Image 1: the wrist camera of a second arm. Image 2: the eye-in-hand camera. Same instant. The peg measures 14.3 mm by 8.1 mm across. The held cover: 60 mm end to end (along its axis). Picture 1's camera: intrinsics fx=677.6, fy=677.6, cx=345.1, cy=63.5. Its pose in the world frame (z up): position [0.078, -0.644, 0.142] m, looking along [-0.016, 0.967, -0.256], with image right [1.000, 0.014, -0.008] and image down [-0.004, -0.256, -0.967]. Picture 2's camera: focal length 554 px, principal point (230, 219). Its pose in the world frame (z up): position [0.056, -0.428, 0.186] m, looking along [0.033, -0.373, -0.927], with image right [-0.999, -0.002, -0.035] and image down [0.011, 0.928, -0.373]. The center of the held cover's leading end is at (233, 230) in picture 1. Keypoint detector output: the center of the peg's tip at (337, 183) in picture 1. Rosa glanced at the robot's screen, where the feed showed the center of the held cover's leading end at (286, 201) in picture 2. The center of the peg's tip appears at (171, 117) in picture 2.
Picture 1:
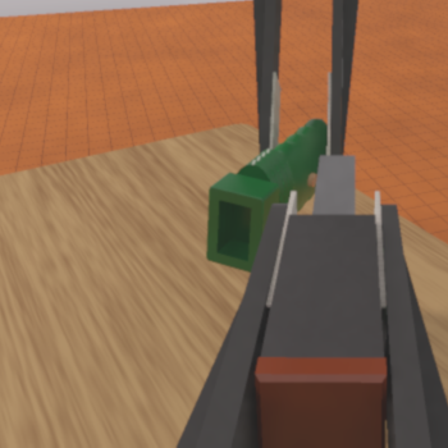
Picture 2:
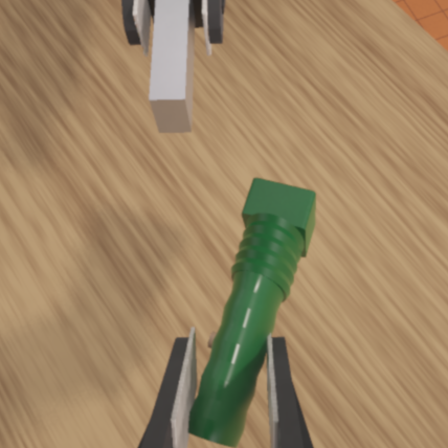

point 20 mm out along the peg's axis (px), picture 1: (339, 151)
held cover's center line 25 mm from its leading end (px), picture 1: (274, 192)
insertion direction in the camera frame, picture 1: [-0.01, 0.26, -0.97]
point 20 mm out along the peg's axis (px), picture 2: (167, 194)
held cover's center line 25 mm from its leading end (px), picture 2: (257, 292)
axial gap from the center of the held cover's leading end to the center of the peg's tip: 13.6 mm
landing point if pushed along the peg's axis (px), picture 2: (284, 155)
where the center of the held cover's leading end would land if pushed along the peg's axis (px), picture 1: (224, 258)

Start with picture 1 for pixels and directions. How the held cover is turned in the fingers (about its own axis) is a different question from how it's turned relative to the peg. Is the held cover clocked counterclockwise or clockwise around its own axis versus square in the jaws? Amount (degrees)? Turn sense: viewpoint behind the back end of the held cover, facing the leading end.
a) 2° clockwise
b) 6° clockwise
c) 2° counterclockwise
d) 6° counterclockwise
d

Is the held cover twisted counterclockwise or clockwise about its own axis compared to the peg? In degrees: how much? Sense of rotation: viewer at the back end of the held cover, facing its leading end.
counterclockwise, 5°

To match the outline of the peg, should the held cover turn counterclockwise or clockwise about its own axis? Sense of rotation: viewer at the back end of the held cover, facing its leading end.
clockwise

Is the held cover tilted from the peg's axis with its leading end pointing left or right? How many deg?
left, 18°

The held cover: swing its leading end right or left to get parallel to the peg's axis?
right

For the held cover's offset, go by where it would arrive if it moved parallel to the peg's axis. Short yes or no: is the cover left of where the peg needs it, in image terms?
Yes

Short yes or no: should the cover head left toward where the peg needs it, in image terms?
No

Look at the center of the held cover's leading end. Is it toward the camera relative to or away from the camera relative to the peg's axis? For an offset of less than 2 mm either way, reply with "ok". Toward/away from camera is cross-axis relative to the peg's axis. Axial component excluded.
away

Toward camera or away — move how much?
25.4 mm toward the camera.

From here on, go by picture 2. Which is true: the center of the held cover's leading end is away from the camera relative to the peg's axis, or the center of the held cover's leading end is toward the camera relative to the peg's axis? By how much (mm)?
away, 18.6 mm

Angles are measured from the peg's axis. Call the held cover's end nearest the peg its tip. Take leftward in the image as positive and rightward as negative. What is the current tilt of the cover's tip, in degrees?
-18°

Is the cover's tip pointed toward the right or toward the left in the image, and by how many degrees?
Toward the right, 18°

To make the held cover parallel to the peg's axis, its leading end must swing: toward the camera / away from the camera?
away

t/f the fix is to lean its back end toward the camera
true
